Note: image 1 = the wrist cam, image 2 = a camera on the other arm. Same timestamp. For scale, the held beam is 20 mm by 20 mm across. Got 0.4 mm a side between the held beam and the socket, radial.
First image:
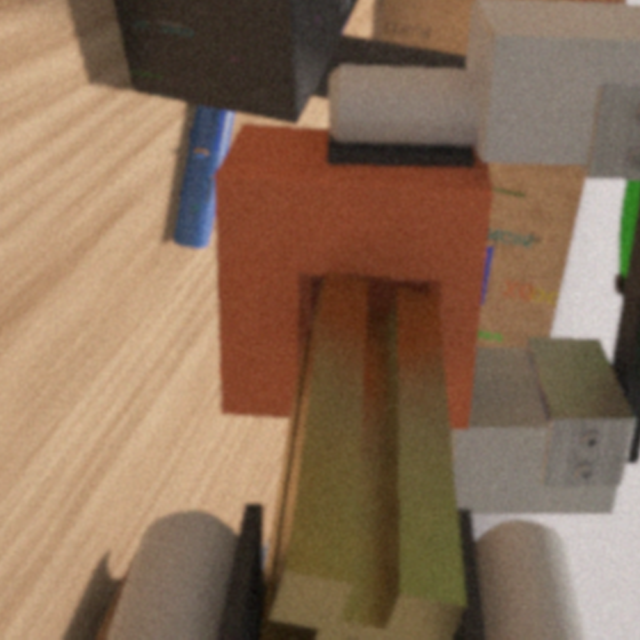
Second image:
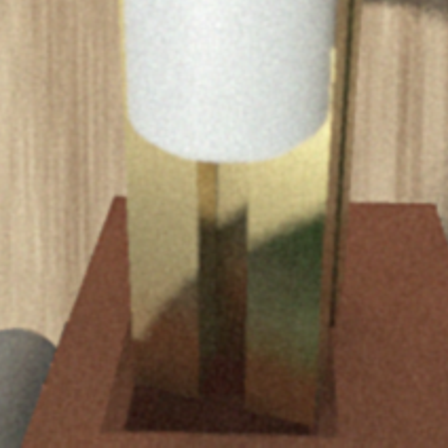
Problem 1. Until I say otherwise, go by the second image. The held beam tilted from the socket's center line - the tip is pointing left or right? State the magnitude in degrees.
0 deg

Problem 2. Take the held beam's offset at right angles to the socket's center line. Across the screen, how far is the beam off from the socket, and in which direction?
2.2 mm to the right

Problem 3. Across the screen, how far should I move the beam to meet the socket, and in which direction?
2.2 mm to the left

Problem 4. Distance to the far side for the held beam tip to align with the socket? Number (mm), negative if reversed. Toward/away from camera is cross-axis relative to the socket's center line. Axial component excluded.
0.2

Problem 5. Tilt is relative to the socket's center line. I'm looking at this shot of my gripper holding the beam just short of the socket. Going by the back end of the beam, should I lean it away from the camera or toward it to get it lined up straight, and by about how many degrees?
Away from the camera, 2°

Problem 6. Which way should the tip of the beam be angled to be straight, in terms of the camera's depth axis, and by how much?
Toward the camera, 2°

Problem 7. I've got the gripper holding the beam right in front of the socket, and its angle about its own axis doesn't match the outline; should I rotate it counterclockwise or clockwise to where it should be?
Rotate it 13° counterclockwise.

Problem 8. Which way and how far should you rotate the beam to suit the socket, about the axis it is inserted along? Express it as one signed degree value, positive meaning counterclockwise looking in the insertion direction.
+13°

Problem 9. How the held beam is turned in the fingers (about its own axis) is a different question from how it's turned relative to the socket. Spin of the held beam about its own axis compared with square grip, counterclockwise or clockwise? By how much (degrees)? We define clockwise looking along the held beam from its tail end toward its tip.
Clockwise, 13 deg
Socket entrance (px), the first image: (367, 335)
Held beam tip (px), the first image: (367, 330)
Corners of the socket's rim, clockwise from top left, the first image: (309, 281), (429, 289), (422, 386), (307, 379)
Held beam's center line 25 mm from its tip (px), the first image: (362, 442)
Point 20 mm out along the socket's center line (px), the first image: (358, 420)
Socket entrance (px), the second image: (229, 338)
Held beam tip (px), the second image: (248, 328)
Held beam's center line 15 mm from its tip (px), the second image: (250, 224)
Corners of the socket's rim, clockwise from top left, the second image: (157, 272), (313, 276), (319, 420), (122, 416)
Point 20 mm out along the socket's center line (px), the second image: (230, 193)
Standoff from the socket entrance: 1.6 mm
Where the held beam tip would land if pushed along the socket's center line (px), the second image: (247, 339)
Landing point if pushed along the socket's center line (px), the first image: (368, 324)
